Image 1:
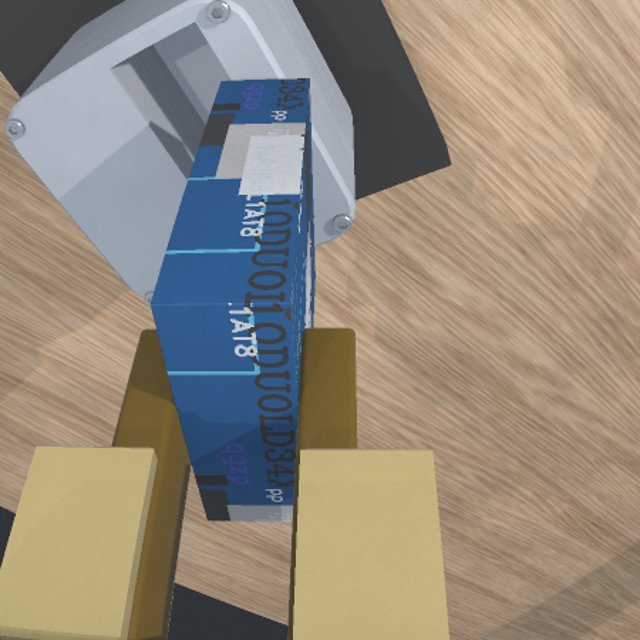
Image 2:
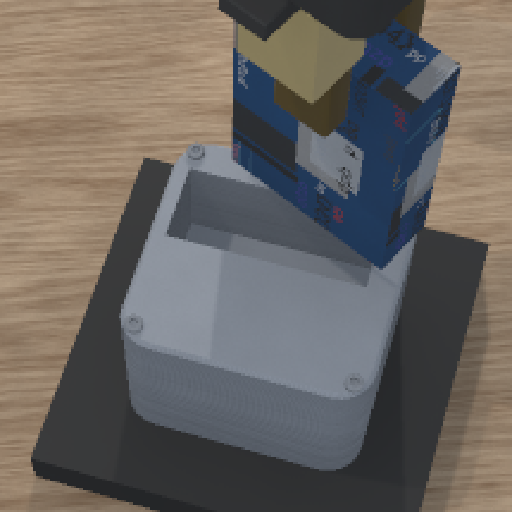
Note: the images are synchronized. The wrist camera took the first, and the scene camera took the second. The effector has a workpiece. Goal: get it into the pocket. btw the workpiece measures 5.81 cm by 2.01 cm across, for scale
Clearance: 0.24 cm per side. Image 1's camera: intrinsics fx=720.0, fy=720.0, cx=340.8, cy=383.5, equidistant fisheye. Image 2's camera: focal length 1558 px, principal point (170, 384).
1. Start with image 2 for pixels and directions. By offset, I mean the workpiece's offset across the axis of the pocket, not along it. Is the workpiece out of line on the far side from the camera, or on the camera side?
On the far side from the camera, 7.7 mm.

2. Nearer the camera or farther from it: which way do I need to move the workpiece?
Nearer the camera.

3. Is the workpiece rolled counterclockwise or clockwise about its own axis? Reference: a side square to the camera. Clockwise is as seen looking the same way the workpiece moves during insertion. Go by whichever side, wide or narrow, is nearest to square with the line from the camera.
Clockwise

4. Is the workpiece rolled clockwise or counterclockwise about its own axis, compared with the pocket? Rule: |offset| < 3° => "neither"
Clockwise

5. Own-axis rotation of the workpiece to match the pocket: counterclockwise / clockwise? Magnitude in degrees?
Counterclockwise, 25°

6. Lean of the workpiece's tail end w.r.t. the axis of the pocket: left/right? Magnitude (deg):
0°

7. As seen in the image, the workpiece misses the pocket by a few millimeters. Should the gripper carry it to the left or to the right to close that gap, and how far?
To the left, 14.3 mm

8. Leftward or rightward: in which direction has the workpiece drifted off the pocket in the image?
Rightward
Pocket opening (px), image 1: (216, 144)
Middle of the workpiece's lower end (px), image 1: (272, 185)
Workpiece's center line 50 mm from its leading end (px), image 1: (253, 321)
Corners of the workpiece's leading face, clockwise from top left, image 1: (221, 80), (310, 78), (315, 275), (242, 275)
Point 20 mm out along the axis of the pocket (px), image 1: (204, 186)
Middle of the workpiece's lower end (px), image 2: (326, 192)
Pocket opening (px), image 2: (276, 226)
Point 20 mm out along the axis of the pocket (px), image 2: (278, 190)
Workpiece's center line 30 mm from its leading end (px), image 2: (333, 135)
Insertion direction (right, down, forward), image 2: [0.03, 0.43, 0.90]
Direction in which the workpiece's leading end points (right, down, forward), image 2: [0.03, 0.43, 0.90]
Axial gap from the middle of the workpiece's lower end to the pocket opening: 9.2 mm
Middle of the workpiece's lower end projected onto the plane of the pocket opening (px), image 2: (324, 209)
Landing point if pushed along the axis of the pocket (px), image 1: (274, 166)

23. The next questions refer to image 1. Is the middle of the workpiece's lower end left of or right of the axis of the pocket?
Right

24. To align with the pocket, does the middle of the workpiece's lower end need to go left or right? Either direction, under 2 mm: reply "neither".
Left
